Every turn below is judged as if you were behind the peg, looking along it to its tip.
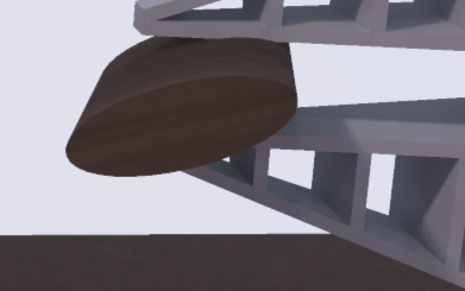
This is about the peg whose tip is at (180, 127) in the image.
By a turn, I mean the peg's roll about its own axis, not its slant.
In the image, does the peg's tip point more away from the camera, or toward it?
Toward

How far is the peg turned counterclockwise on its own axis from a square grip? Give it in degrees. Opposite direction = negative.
-18

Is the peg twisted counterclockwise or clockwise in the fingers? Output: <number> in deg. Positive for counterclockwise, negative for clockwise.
-18
